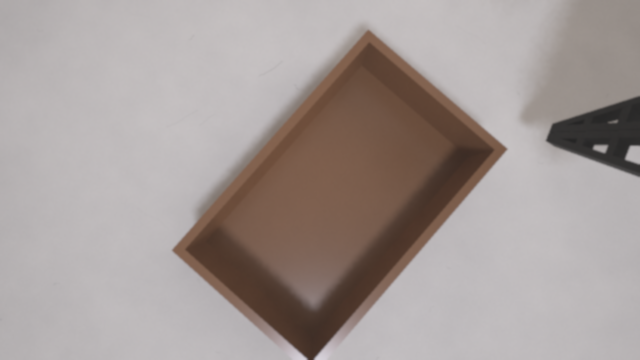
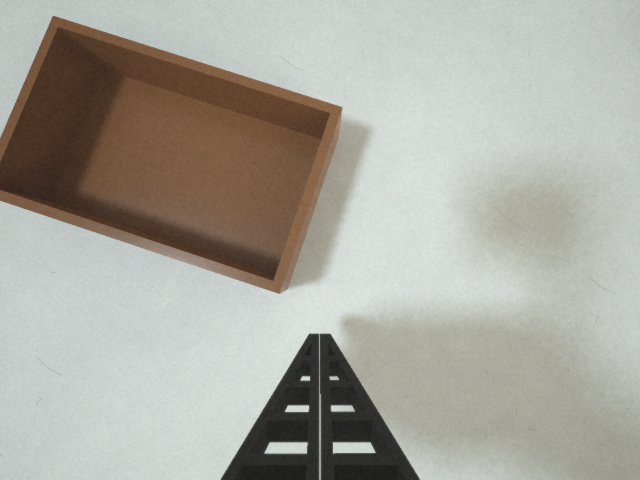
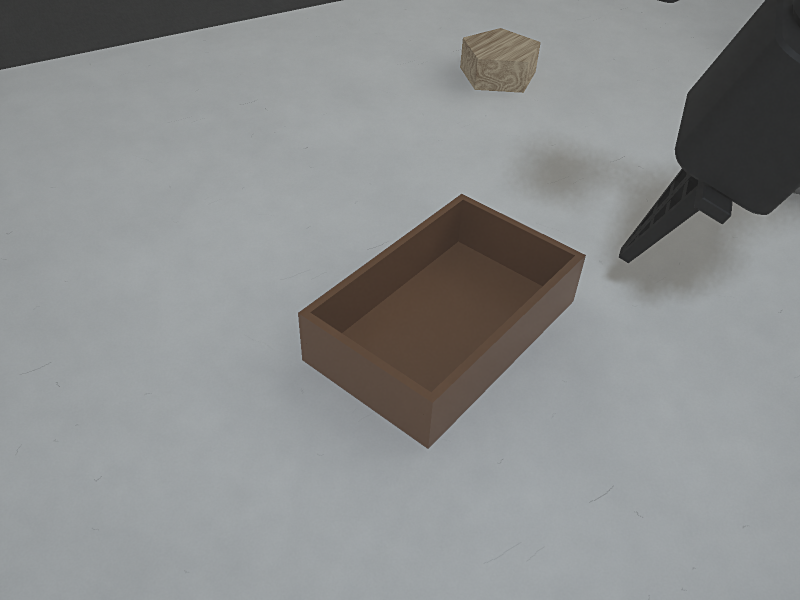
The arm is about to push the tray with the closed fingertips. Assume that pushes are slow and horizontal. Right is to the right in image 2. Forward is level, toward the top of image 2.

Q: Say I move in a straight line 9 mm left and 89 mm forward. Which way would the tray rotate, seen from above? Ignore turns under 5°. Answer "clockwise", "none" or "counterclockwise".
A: counterclockwise
